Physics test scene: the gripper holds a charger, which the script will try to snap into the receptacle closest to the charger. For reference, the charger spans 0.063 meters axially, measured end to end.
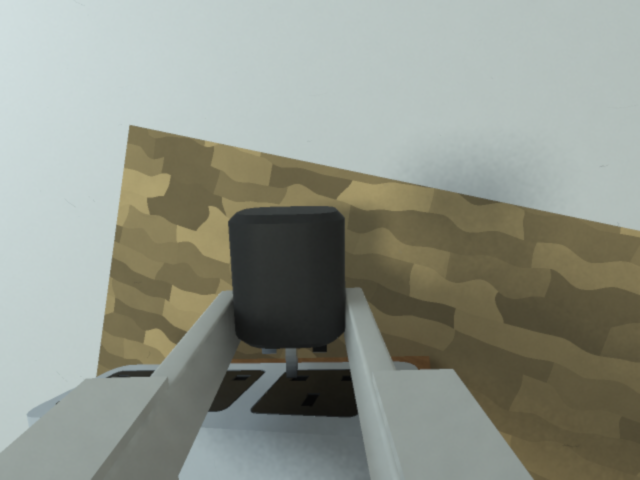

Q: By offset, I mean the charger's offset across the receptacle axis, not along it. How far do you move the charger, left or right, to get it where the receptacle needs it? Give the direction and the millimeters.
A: 7.4 mm right
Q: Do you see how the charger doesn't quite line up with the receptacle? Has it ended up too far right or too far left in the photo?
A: It's ended up too far left.
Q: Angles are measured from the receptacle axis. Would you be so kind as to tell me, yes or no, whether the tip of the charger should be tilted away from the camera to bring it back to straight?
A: No
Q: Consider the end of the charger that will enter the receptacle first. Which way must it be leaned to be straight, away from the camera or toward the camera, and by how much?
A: Toward the camera, 9°
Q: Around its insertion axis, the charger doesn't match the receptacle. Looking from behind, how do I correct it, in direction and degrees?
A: Clockwise by 19°
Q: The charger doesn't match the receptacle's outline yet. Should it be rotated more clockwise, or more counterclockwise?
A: It should be rotated more clockwise.
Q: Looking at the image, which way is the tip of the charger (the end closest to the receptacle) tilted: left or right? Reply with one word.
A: left
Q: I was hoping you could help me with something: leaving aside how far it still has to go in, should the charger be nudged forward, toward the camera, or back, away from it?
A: forward
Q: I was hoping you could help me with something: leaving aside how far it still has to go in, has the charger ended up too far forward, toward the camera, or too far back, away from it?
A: back
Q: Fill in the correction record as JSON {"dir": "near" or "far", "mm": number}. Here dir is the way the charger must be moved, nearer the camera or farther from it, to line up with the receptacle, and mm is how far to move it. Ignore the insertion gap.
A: {"dir": "near", "mm": 9.7}
